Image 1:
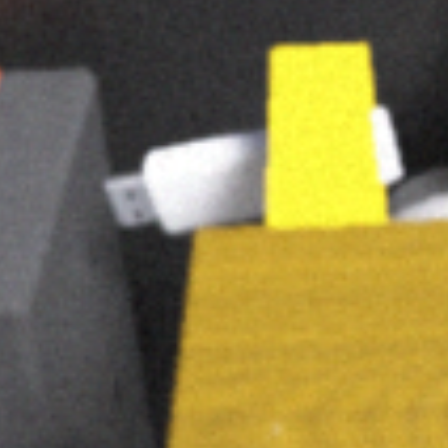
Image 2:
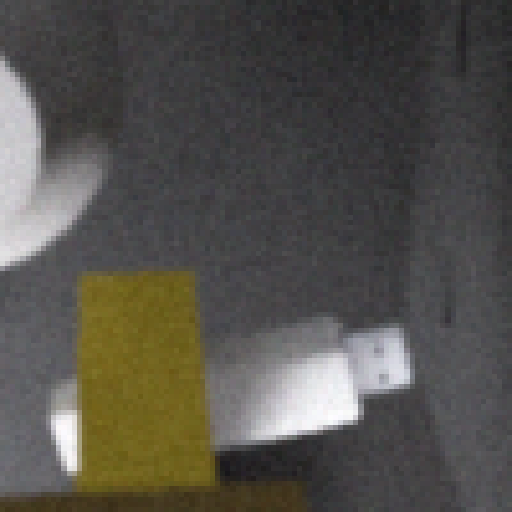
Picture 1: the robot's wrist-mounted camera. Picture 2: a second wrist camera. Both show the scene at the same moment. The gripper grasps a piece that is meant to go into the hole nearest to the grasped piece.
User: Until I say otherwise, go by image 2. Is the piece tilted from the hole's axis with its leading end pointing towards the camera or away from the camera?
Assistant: Towards
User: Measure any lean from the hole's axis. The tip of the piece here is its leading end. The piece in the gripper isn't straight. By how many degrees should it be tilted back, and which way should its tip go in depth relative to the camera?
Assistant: 6.2°, tip away from the camera
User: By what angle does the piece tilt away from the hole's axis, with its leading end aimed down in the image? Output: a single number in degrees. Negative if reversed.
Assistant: -10.3
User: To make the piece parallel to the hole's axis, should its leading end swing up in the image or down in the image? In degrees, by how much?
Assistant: Down, 10.3°
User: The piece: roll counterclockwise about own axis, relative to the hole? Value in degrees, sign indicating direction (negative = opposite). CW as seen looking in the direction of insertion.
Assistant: 0.0
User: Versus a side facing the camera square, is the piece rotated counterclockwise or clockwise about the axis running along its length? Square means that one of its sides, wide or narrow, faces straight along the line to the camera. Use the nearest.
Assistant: Clockwise
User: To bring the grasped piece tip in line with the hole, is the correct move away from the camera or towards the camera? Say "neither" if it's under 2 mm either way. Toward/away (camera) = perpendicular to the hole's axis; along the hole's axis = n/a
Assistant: Towards
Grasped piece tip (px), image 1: x=113, y=203
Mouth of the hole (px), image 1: x=92, y=258
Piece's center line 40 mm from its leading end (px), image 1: x=380, y=146
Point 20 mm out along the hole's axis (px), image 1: x=224, y=255
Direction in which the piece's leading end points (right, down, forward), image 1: [-0.95, 0.24, 0.21]
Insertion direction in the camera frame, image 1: [-0.99, 0.05, 0.13]
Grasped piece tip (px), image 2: x=406, y=351
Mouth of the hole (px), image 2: x=449, y=292
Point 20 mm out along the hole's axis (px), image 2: x=274, y=302
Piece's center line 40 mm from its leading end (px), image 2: x=74, y=428
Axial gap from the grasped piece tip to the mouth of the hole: 4.2 mm
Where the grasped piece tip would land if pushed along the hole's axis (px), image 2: x=441, y=349
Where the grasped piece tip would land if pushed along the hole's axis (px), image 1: x=86, y=204
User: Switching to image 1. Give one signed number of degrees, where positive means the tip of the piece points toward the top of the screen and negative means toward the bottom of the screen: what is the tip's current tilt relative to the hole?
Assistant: -9.5
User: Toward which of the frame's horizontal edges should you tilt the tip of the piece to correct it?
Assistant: Toward the top edge
